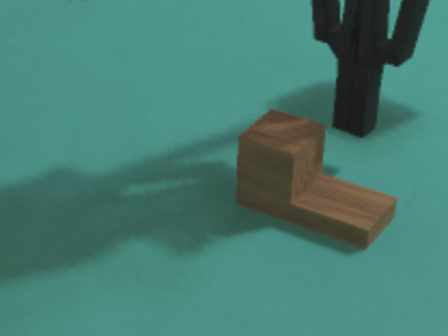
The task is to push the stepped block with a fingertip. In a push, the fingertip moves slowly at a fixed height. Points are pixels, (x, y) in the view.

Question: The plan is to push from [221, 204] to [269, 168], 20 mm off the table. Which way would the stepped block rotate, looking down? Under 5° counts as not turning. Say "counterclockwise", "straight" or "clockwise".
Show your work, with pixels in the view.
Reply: In the view, it goes mostly right.
The center of mass is at [298, 178]. Projected to the push's height, it's at [298, 171].
The push's line passes above the center of mass.
Pushing right, above the center of mass, turns it clockwise.
Answer: clockwise
